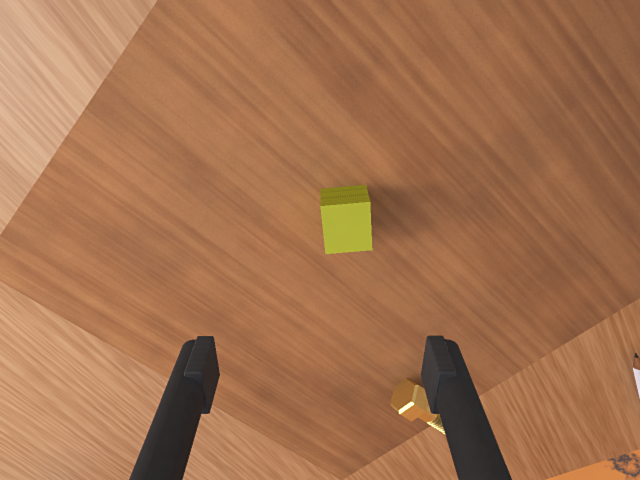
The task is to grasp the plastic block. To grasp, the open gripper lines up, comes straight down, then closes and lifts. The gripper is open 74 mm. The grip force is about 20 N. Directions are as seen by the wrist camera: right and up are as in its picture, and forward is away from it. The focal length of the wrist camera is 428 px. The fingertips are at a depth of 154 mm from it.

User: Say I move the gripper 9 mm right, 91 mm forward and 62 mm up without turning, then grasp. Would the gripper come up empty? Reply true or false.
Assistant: false
